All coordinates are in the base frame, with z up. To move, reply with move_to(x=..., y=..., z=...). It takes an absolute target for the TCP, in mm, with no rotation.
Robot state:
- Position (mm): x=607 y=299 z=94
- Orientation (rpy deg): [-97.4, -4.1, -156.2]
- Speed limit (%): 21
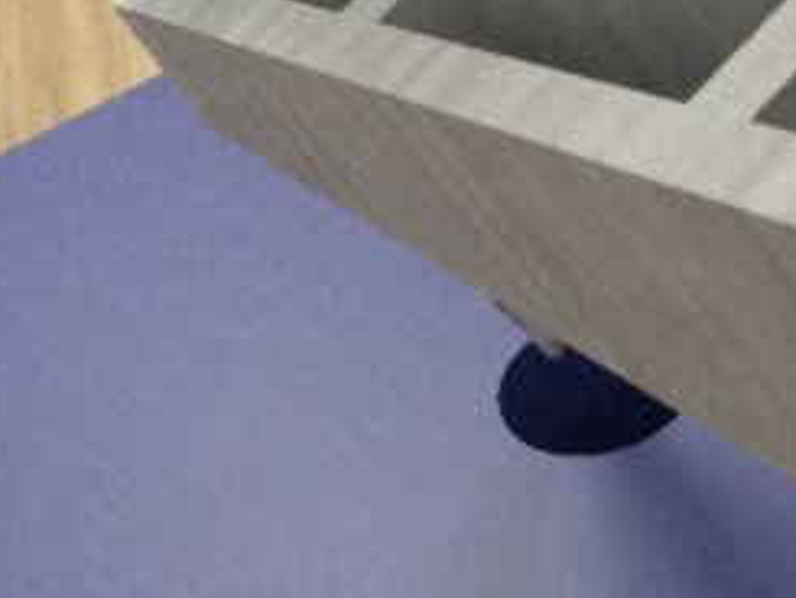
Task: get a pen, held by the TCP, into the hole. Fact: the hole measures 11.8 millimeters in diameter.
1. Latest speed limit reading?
21%
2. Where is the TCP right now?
x=607 y=299 z=94
